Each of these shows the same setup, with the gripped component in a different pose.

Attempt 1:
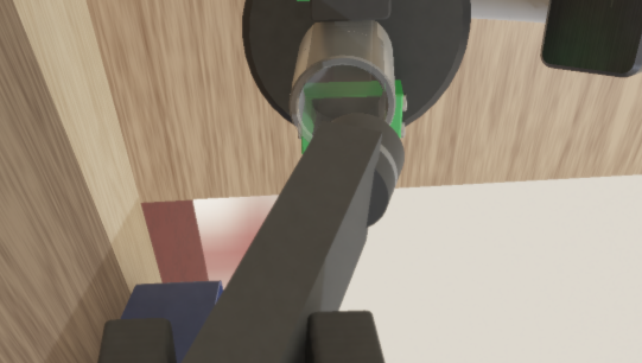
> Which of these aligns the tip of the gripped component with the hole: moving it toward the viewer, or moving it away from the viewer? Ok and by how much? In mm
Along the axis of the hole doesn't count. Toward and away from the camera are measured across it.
toward, 2.2 mm
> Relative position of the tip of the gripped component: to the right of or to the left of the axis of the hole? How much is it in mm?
right, 4.5 mm
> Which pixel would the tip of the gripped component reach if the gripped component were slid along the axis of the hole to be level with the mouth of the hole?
[362, 117]

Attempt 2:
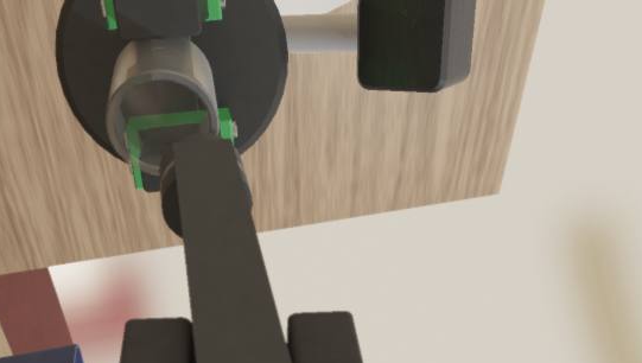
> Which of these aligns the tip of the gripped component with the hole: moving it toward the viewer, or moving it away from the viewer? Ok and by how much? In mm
toward, 9.2 mm
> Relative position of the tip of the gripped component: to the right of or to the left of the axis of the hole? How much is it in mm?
right, 7.4 mm
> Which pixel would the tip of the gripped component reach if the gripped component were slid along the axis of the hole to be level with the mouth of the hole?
[200, 166]

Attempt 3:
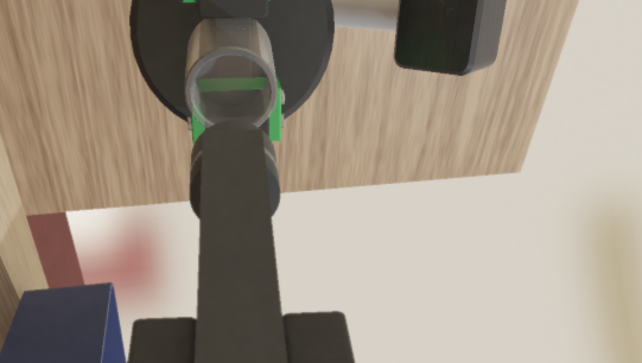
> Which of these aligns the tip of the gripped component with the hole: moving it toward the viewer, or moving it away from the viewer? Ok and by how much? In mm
0.0 mm
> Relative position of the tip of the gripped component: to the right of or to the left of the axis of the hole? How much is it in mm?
0.0 mm
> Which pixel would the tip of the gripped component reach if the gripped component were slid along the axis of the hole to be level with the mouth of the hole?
[231, 93]
